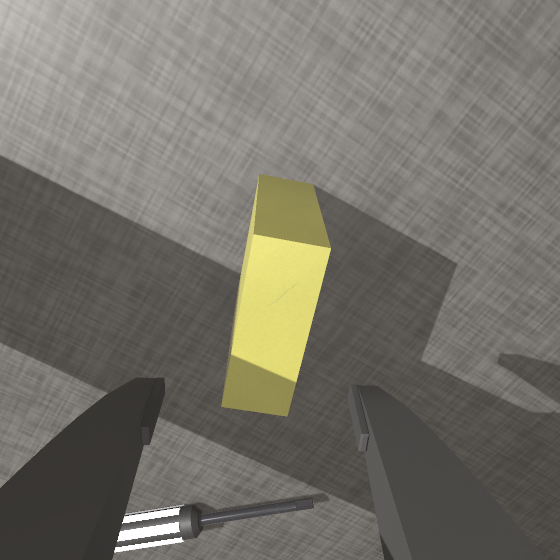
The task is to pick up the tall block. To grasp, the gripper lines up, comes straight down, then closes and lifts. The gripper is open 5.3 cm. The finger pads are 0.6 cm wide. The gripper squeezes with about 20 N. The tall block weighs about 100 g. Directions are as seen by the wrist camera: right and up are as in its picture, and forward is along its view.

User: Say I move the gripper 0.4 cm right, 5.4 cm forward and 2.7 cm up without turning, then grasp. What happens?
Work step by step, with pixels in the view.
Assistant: Open fingertips: (207, 288) and (341, 293)
Their height above the table: 3.7 cm
Way in: clear.
The fingers overlap it by 3.7 cm from their tips.
Width at the pads: 2.4 cm
Once gripped, the pads press on it about 5° from head-on.
Weight: about 100 g
Center of mass: (271, 283), 0.4 cm horizontally from the middle of where it's gripped
The pads can hold that.
Answer: It's held firmly, and lifts cleanly.

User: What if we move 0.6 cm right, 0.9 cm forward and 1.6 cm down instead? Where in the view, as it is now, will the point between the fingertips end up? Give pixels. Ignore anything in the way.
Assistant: (279, 433)

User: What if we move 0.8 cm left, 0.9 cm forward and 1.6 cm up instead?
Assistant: (232, 330)

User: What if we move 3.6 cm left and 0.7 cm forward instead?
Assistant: (140, 383)

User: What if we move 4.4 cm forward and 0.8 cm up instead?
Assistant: (263, 342)
